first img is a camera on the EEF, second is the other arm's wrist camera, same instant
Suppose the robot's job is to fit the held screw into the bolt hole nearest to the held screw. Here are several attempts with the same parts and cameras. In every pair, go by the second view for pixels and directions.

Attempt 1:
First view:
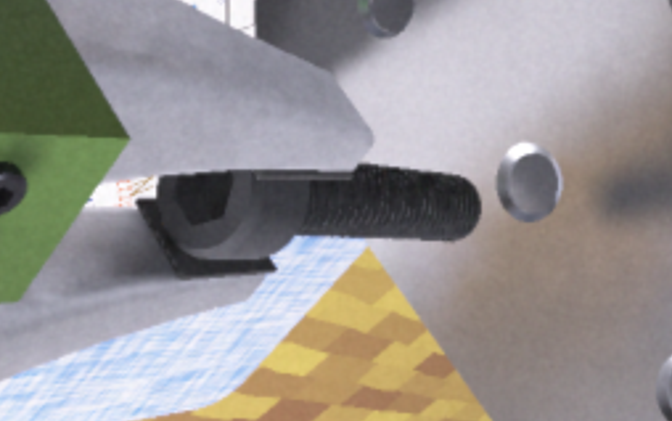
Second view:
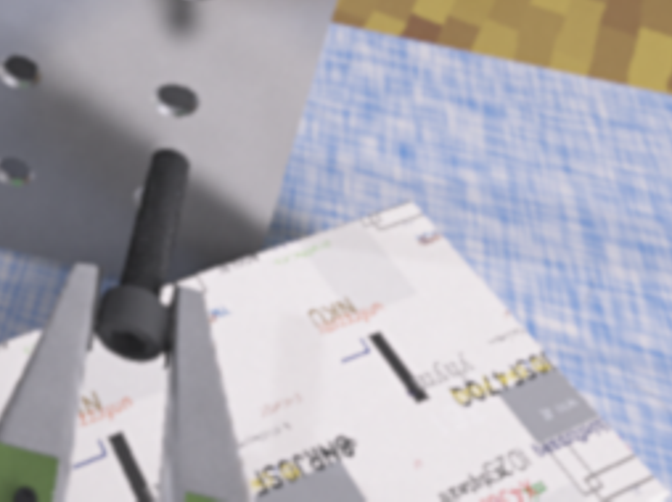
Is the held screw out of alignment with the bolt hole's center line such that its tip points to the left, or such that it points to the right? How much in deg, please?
7° right
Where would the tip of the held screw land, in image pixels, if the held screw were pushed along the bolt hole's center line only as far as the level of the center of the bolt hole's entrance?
(177, 89)

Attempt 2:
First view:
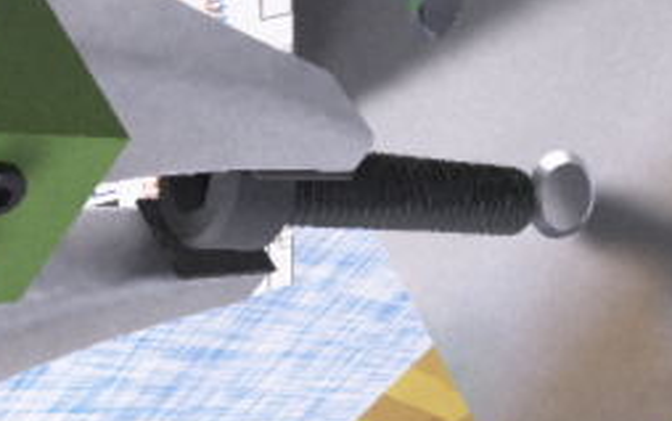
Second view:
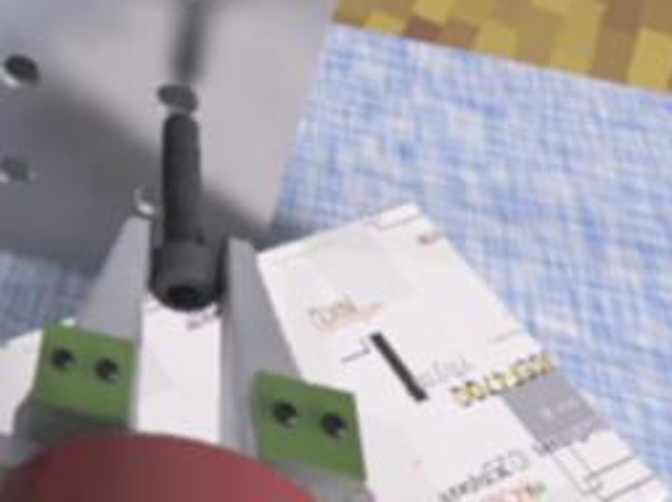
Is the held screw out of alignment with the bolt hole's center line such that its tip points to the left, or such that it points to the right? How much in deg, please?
4° left
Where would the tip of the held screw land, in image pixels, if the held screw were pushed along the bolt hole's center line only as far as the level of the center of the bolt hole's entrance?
(182, 98)
